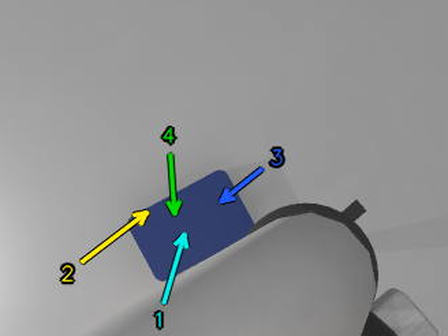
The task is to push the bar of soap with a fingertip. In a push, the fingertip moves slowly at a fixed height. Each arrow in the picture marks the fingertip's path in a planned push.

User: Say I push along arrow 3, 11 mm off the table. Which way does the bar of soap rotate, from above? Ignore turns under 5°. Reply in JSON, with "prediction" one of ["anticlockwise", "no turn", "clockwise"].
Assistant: {"prediction": "no turn"}
